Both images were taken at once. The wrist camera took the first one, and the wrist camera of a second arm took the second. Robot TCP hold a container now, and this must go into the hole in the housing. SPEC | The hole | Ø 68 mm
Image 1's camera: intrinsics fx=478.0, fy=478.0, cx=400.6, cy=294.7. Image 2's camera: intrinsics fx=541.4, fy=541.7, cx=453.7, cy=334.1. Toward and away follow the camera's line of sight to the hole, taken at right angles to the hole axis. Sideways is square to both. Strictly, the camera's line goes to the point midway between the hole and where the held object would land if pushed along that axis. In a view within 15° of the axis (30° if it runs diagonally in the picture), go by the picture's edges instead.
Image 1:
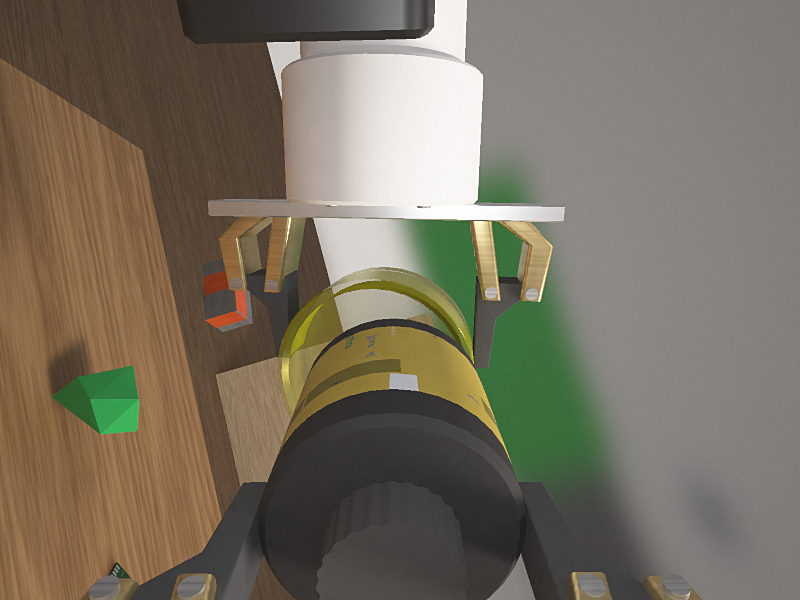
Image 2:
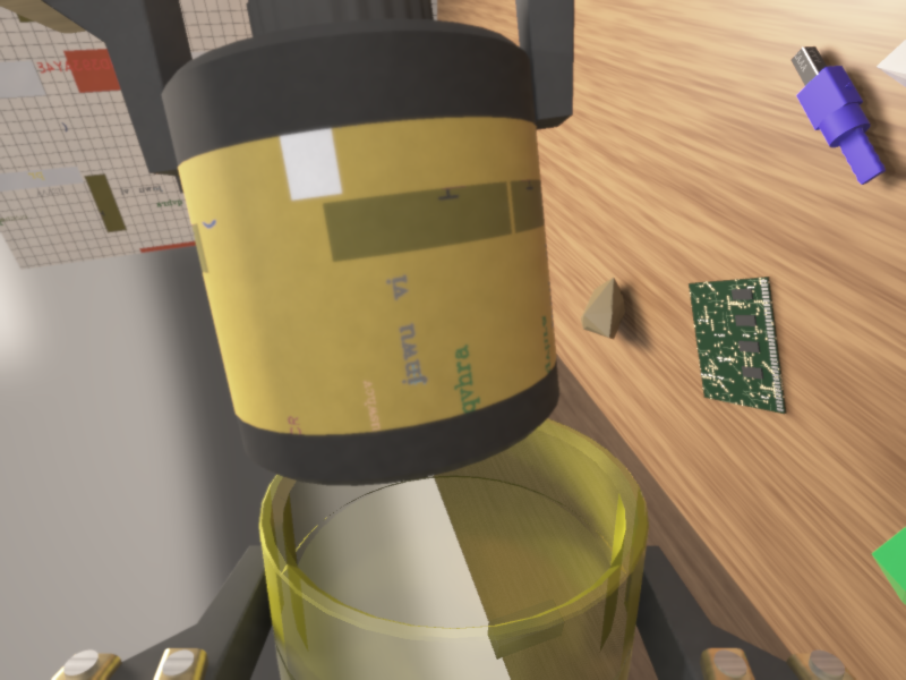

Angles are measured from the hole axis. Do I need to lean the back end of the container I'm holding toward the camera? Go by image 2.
Yes.

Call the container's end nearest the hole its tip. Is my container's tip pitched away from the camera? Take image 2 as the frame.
No.

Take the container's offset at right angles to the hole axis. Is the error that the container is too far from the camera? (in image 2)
Yes

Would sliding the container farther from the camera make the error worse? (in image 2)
Yes

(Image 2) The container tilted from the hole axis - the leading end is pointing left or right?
right

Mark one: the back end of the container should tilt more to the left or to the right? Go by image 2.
right
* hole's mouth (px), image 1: [373, 378]
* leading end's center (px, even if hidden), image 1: [393, 398]
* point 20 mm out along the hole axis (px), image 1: [363, 400]
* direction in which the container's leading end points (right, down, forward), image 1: [-0.01, -0.29, 0.96]
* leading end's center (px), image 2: [405, 413]
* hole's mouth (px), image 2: [454, 483]
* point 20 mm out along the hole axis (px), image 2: [454, 394]
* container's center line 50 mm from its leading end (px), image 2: [363, 149]
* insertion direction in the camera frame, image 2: [0.00, 0.95, 0.31]
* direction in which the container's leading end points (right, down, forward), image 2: [0.13, 0.97, 0.23]
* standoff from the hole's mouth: 16 mm
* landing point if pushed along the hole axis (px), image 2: [407, 481]
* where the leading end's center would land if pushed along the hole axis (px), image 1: [398, 381]
